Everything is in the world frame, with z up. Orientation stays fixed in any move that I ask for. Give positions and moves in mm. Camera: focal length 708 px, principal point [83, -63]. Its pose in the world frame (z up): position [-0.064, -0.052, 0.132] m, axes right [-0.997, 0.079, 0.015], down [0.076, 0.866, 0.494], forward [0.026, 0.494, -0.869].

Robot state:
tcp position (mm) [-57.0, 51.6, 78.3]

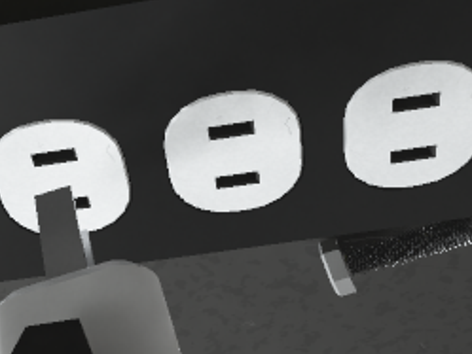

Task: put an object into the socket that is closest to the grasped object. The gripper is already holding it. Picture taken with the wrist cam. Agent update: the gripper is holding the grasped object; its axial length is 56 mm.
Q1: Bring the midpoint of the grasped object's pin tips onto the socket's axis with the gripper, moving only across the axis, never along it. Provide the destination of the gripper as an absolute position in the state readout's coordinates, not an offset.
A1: [-56.8, 52.4, 78.3]
